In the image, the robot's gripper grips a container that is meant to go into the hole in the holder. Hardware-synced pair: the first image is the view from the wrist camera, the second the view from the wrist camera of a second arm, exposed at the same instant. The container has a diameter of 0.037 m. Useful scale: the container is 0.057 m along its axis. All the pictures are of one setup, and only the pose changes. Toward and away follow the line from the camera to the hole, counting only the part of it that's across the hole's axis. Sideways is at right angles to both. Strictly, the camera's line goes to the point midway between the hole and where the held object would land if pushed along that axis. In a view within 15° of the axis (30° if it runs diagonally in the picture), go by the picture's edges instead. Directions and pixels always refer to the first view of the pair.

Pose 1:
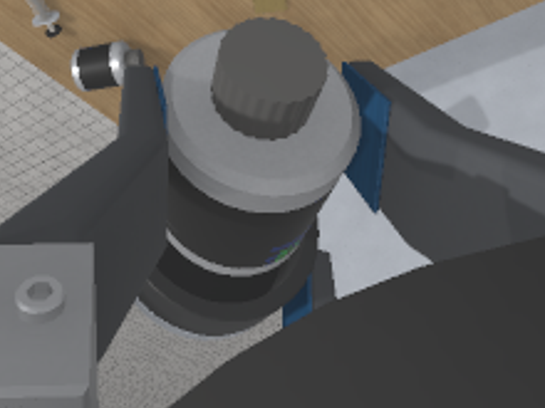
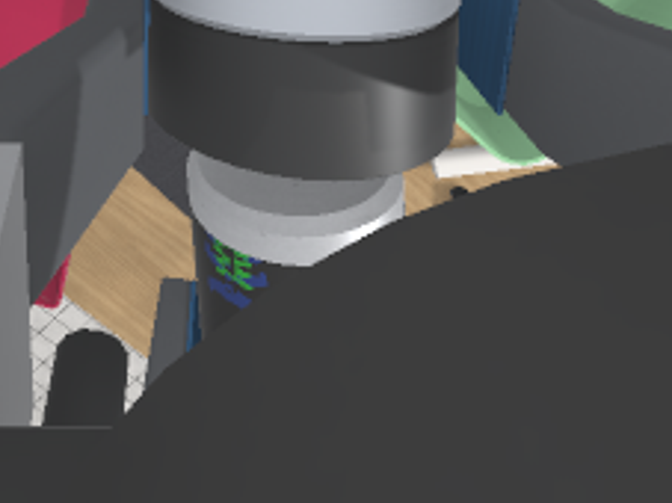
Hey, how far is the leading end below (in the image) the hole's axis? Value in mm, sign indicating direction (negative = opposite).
1.0

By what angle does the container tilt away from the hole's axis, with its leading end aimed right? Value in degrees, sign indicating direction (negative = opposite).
5

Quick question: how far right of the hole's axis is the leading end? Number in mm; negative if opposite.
0.1

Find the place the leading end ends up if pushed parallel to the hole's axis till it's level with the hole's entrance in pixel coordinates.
(218, 212)

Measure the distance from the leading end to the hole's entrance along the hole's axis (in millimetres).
9.5

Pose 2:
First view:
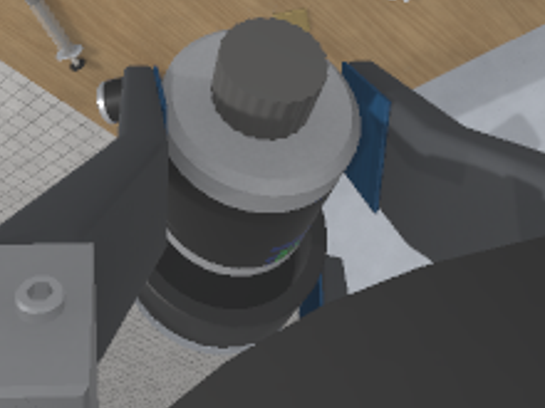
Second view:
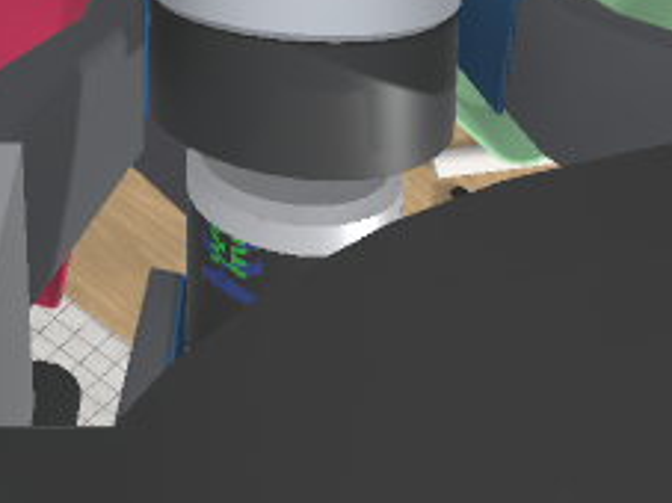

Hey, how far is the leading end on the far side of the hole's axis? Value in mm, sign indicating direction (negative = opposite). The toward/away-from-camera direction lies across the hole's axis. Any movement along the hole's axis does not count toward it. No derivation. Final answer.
0.0

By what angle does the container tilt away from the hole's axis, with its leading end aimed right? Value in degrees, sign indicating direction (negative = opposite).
0

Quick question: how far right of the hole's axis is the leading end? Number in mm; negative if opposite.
0.0

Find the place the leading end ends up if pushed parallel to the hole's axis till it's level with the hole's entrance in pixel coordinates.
(222, 214)

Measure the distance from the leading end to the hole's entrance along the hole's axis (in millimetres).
9.4

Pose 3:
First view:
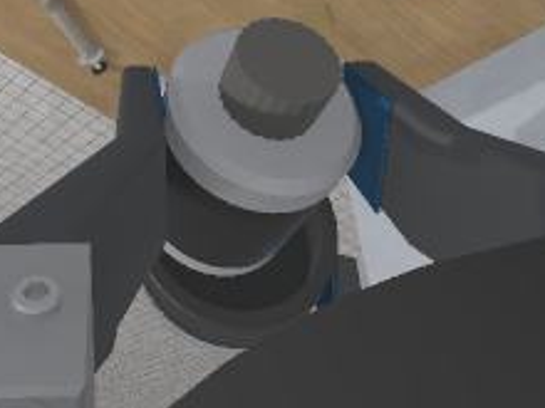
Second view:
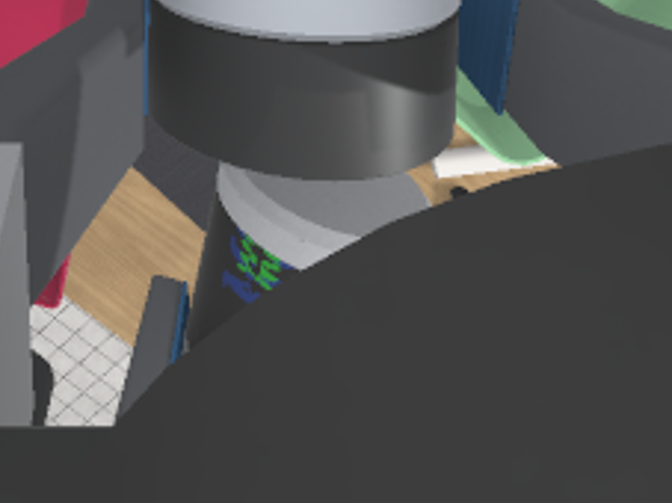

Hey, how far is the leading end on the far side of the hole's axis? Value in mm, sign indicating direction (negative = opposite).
-2.1

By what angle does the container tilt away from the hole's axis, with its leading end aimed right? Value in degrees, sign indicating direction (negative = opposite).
-10

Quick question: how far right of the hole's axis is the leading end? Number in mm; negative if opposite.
-6.1

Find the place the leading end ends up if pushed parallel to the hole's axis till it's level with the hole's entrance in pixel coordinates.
(208, 219)

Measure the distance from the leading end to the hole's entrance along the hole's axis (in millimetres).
12.5

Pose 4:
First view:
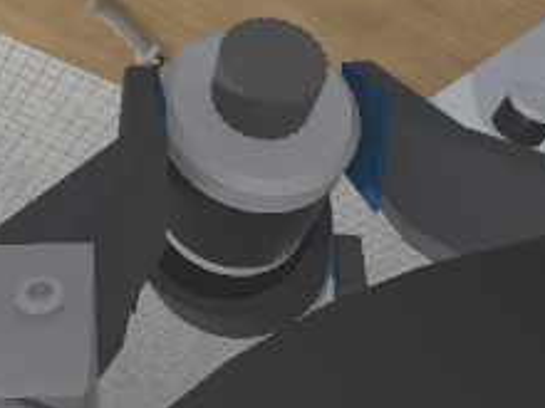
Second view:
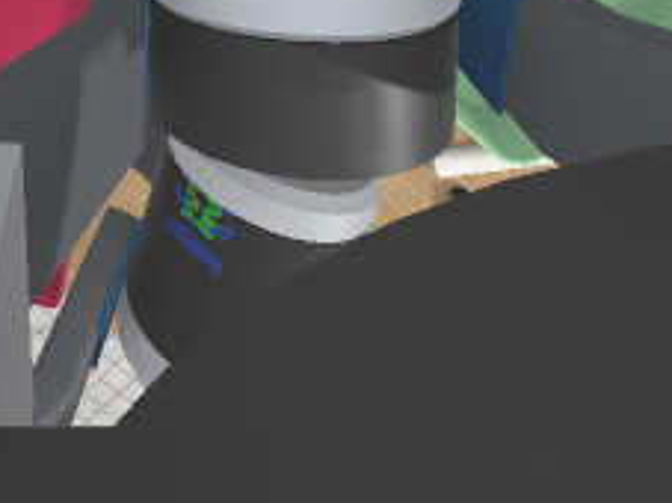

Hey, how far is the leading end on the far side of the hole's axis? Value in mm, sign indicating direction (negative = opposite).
-1.4

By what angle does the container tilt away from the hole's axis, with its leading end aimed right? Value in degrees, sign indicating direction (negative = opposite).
-15

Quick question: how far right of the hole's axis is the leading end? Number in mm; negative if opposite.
1.8

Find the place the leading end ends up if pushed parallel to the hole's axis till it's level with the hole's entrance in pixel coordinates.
(230, 207)

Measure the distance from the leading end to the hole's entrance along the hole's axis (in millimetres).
5.4
